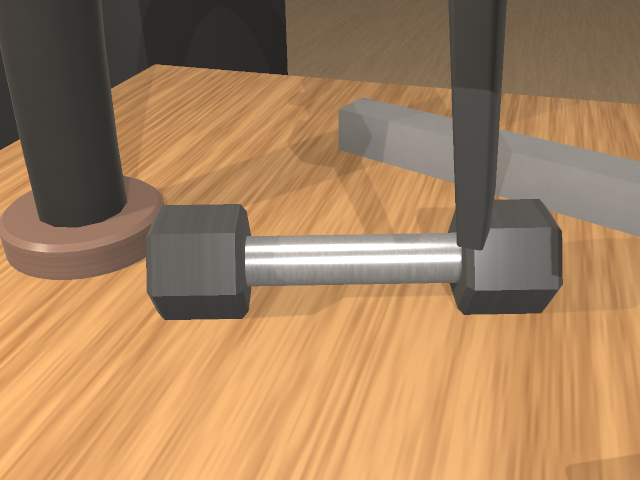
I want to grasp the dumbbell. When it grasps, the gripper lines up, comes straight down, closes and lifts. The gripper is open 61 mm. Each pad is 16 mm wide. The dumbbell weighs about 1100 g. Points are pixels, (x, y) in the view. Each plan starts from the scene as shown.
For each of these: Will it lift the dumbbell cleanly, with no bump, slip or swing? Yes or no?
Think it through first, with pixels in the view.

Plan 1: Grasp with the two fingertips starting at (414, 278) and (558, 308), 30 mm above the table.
Way in: clear.
Between the pads: nothing. They close 5 mm to the side of it.
Answer: No

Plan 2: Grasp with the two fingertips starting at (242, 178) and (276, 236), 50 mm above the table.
Way in: clear.
Between the pads: nothing. They close 2 mm short of it.
Answer: No
